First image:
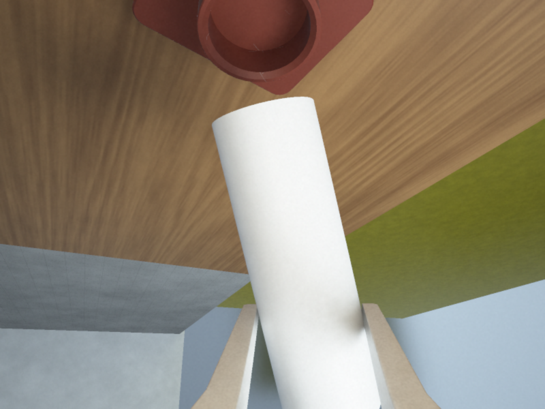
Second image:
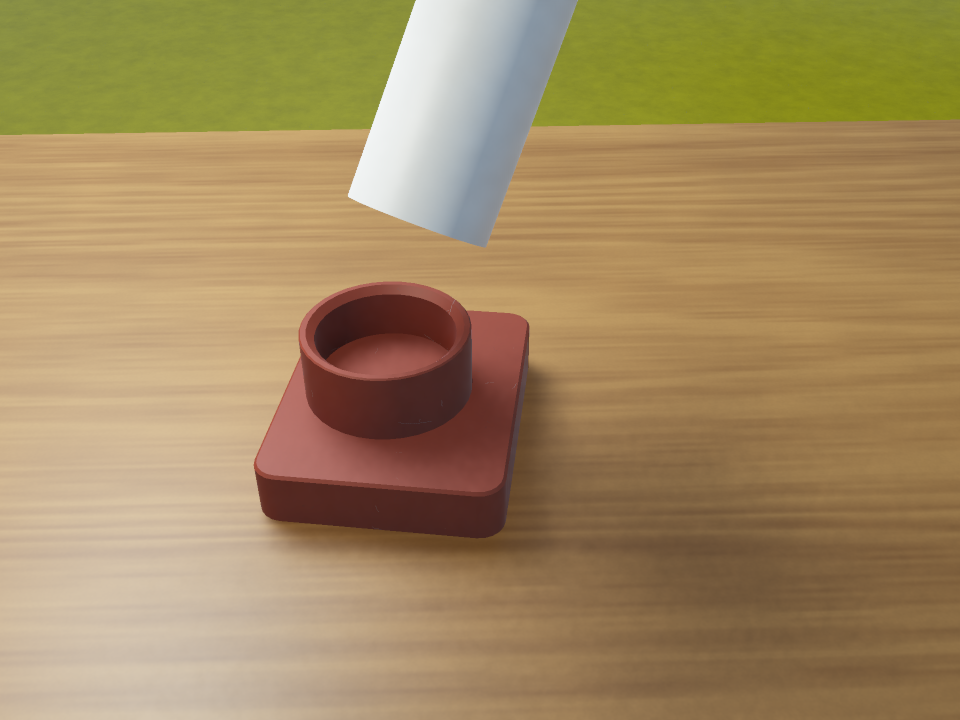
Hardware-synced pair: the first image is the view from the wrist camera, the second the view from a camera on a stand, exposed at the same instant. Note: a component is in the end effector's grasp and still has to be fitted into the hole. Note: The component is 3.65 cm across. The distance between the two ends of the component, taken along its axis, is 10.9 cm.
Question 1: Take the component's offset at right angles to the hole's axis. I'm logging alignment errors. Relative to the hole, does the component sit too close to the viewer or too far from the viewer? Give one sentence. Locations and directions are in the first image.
It sits too far from the viewer.

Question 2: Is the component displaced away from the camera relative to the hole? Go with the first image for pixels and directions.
Yes

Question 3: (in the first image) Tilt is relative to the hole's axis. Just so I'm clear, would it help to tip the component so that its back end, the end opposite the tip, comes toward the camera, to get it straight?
Yes

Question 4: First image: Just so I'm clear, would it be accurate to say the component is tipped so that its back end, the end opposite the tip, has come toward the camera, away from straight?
No

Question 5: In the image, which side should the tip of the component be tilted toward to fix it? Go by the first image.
Right
